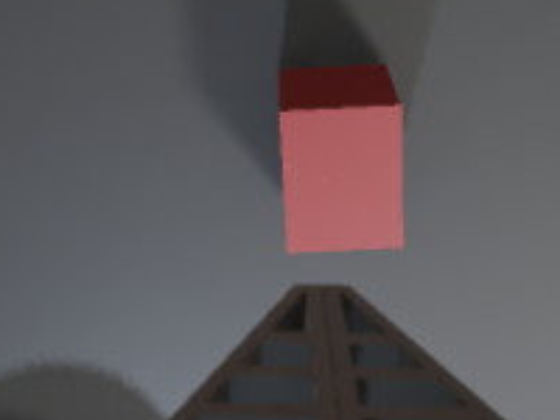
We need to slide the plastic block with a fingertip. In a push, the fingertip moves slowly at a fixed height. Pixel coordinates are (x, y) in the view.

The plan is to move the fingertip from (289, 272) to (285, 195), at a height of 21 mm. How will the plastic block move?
It slides, and turns clockwise by about 15° (seen from above).
